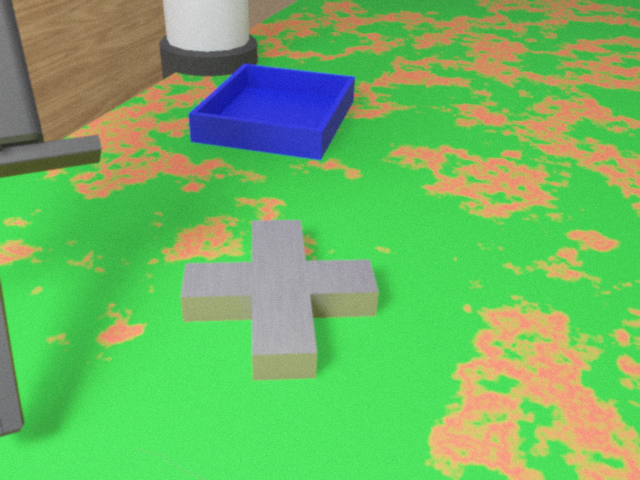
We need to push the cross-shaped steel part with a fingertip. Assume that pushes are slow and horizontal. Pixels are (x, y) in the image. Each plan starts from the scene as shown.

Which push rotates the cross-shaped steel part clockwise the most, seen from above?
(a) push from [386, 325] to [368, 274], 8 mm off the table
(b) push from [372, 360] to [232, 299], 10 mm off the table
(b)

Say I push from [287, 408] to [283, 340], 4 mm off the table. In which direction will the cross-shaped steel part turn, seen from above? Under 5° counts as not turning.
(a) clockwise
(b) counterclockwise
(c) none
c

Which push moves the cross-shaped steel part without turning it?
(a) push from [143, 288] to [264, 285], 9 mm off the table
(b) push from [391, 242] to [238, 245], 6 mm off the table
(a)

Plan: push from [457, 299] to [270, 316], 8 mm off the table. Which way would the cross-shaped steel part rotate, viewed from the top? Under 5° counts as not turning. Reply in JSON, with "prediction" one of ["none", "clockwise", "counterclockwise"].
{"prediction": "clockwise"}

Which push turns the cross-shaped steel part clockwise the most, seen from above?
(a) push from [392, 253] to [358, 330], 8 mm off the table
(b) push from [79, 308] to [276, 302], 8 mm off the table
(a)

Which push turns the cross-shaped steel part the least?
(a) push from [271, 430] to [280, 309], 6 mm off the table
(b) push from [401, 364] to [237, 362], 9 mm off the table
(a)

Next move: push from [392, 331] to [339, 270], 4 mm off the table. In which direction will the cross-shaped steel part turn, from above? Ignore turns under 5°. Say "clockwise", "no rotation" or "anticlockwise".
anticlockwise

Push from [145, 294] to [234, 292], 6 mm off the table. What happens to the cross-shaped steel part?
It slides along with almost no turn.

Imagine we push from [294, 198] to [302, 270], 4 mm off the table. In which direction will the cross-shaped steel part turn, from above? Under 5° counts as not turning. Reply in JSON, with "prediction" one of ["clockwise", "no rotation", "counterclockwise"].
{"prediction": "clockwise"}

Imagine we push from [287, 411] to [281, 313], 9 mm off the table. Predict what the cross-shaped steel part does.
It slides along with almost no turn.
